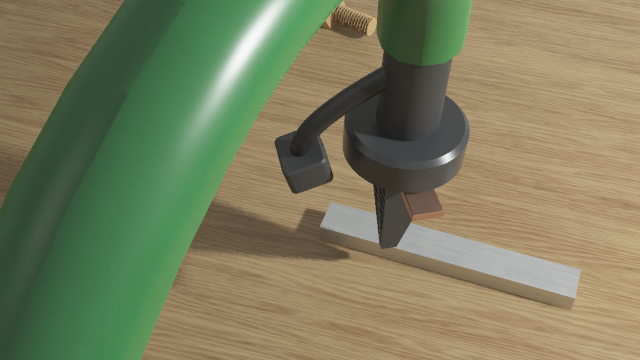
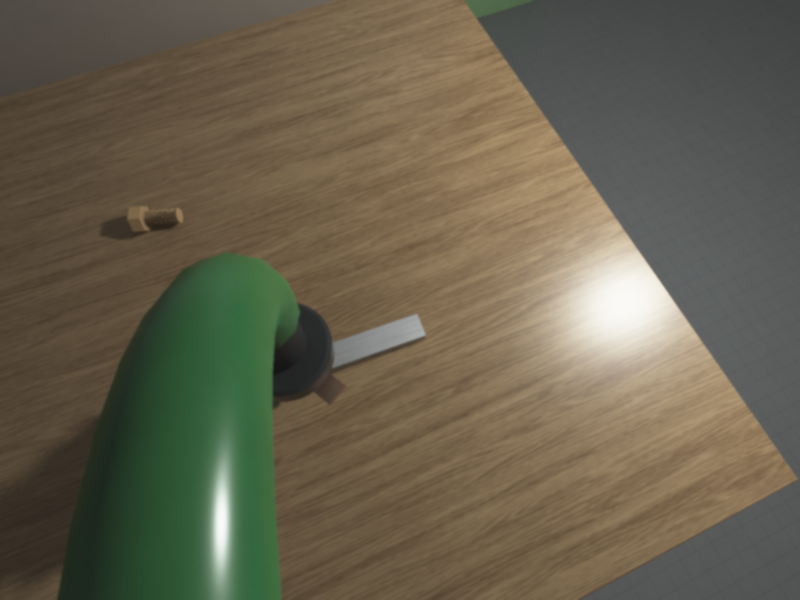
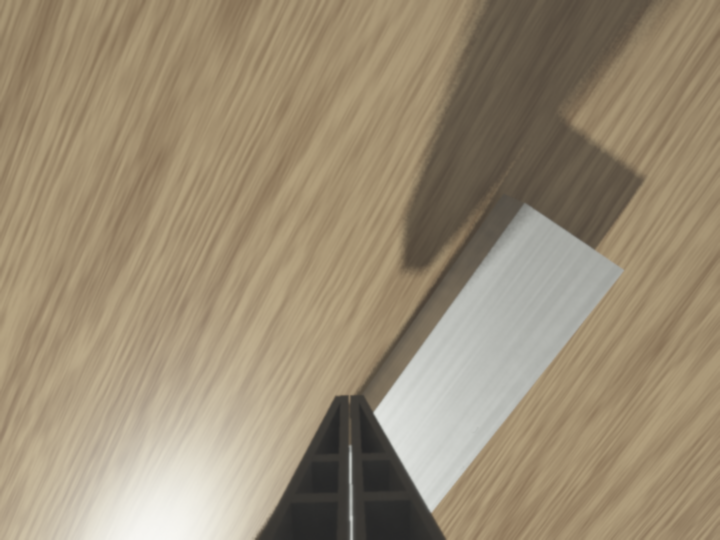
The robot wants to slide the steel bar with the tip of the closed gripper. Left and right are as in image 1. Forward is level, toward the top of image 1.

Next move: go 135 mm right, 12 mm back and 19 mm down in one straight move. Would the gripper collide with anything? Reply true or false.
true
